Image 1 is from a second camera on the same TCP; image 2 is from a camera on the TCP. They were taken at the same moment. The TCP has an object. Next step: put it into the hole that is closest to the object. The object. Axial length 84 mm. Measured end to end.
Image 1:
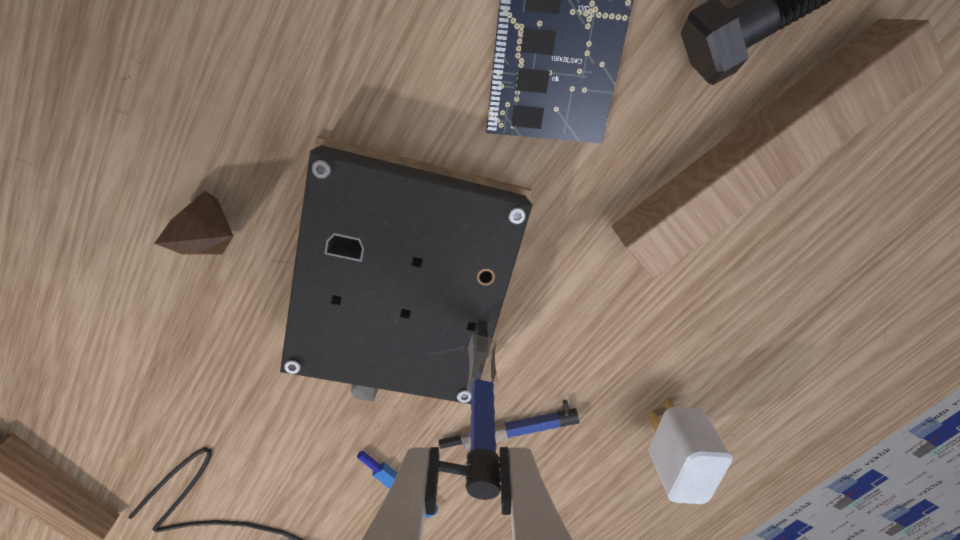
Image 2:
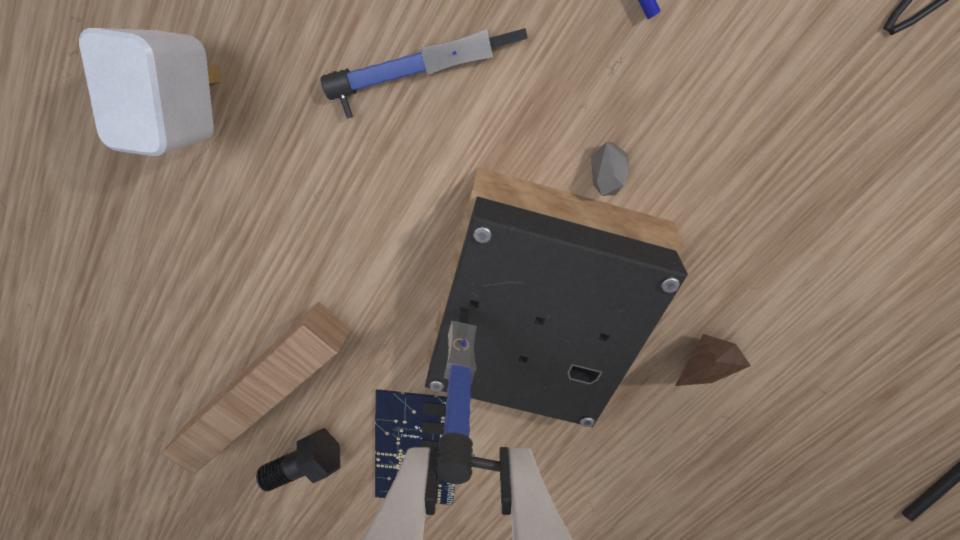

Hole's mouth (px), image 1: [471, 326]
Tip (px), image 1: [482, 323]
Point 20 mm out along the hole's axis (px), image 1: [475, 350]
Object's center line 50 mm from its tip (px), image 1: [482, 405]
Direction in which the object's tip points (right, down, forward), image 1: [0.00, -0.46, 0.89]
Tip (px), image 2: [463, 311]
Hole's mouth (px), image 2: [473, 304]
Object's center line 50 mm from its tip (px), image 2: [458, 390]
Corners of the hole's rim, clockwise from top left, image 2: [470, 299], [479, 302], [477, 309], [468, 307]
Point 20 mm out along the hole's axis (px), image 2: [469, 335]
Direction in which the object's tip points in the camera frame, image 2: [0.00, -0.46, 0.89]
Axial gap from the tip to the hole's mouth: 2 mm
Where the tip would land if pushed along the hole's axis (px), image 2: [463, 308]
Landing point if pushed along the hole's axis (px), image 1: [481, 321]
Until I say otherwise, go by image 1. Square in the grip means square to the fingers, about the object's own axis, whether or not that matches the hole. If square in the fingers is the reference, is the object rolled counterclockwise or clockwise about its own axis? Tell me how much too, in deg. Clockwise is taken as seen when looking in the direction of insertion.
Can't tell exactly from this view: somewhere between 28° clockwise and 3° counterclockwise. I'd look again from closer, or from another side.
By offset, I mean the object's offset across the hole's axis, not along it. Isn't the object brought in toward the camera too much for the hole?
Yes
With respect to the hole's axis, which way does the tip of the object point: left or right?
Right
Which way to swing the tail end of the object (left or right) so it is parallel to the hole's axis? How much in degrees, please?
Right, 5°
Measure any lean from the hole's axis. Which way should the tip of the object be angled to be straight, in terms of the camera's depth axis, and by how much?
Away from the camera, 6°
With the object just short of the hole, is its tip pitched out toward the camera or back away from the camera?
Out toward the camera
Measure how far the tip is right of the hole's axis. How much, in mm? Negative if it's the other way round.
5
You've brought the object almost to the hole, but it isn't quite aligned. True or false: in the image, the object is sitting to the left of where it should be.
False
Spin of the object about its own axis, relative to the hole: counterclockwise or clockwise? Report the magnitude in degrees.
Unclear from this view: somewhere between 22° clockwise and 8° counterclockwise. I'd look again from closer, or from another side.
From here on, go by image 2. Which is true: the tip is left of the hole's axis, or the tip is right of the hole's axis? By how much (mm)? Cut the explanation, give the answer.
Left, 4 mm
